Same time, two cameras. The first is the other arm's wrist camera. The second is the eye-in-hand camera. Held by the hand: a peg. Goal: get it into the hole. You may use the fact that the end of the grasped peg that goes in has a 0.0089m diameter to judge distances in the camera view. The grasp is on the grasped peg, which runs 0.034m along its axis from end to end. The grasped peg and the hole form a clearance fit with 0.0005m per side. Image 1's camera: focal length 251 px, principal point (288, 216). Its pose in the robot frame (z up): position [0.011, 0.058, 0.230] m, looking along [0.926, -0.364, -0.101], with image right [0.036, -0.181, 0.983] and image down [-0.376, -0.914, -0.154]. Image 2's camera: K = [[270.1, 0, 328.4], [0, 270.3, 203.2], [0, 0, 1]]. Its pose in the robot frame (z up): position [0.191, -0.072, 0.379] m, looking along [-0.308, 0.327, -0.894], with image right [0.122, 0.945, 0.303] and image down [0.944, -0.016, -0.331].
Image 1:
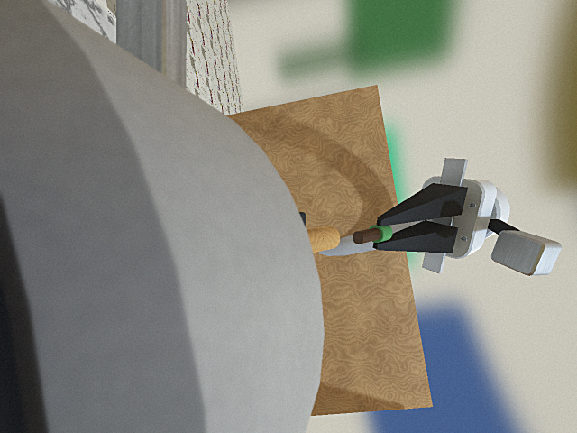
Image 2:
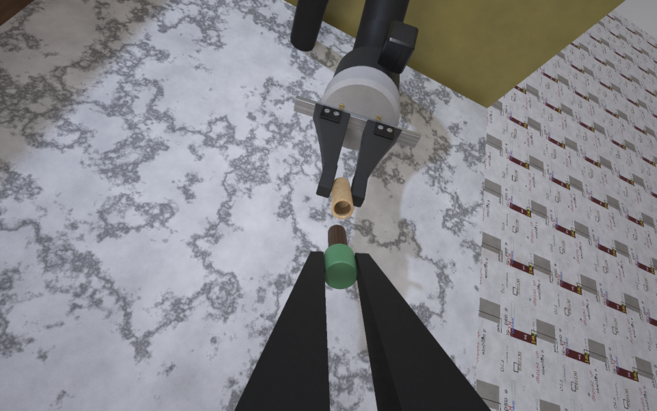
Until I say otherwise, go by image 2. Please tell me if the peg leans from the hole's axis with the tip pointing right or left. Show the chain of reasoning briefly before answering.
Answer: Tip at (336, 232)
30 mm back along its center line: (340, 269)
If it were straight, that would be at (337, 270)
The difference has a component of 2.8 px right
At about 2.55 px/mm, that's 2.8 / 2.55 = 1.1 mm
Its rear end leans asin(1.1 / 30) = 2° that way, so its tip points left
Final answer: left
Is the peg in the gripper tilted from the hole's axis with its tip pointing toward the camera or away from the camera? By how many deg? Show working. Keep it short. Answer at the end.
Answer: Tip at (336, 232)
30 mm back along its center line: (340, 269)
If it were straight, that would be at (337, 270)
The difference has a component of 0.9 px toward the camera
At about 2.11 px/mm, that's 0.9 / 2.11 = 0.4 mm
Its rear end leans asin(0.4 / 30) = 1° that way, so its tip points away from the camera
Final answer: 1° away
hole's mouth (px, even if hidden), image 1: (331, 237)
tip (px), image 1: (357, 237)
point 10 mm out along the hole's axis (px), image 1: (341, 235)
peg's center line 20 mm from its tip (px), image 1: (374, 234)
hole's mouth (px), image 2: (342, 209)
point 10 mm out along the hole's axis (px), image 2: (342, 216)
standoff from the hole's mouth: 28.8 mm
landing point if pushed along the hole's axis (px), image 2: (336, 208)
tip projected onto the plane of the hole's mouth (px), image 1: (330, 243)
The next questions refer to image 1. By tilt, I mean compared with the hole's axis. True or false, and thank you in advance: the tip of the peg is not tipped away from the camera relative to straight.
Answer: False
